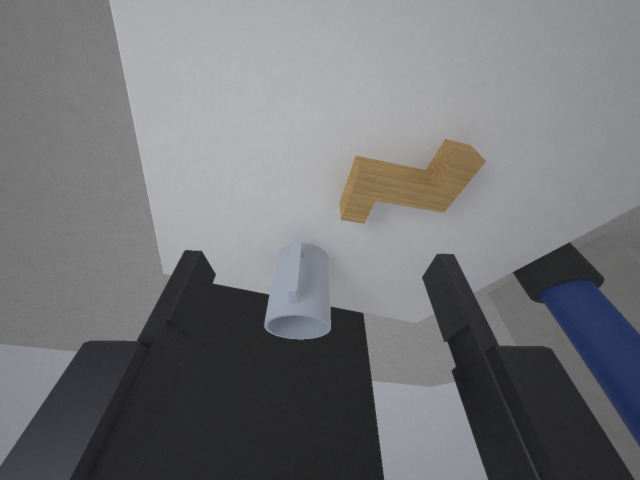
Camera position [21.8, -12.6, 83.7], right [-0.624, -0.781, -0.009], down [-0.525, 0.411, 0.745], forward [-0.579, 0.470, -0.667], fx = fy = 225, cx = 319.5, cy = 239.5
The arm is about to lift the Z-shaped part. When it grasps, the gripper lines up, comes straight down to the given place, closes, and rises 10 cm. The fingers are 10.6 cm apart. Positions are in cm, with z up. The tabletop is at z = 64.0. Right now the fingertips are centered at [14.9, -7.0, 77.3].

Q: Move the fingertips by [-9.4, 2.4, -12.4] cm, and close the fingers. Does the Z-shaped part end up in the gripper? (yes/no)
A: no
